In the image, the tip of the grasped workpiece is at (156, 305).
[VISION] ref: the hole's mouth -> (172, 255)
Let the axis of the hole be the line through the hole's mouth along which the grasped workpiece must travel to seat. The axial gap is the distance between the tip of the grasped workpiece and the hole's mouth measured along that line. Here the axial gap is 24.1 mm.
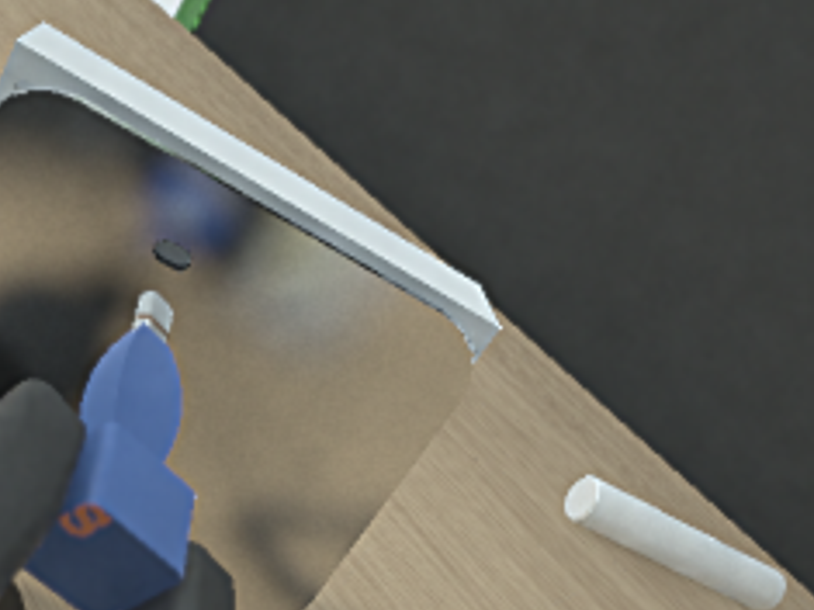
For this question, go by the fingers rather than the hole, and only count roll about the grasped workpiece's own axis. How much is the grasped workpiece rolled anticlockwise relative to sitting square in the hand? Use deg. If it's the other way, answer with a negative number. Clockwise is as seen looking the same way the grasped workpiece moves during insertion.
-1
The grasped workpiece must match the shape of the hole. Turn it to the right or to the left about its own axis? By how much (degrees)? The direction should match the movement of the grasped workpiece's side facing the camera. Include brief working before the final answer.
Across its tip, its midline runs from (143, 292) to (169, 318)
Matched to the hole, that would run from (139, 297) to (173, 314)
So it's rolled about 21° to the right
Answer: left, 21°
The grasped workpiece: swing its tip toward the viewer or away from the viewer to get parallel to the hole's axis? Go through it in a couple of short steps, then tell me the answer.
If it were straight, the grasped workpiece would be seen about 21° from end-on
It's seen about 34° from end-on
Its tail end leans 34 - 21 = 13° away from the viewer, so its tip points toward the viewer
Answer: away
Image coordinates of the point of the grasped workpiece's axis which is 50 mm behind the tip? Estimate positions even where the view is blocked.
(96, 560)
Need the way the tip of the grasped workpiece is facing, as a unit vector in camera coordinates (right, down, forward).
[0.06, -0.70, 0.71]
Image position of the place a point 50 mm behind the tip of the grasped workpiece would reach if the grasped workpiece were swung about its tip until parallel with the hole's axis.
(110, 472)
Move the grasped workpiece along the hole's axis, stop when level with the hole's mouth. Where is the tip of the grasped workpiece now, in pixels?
(170, 254)
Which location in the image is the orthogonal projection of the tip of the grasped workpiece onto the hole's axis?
(158, 307)
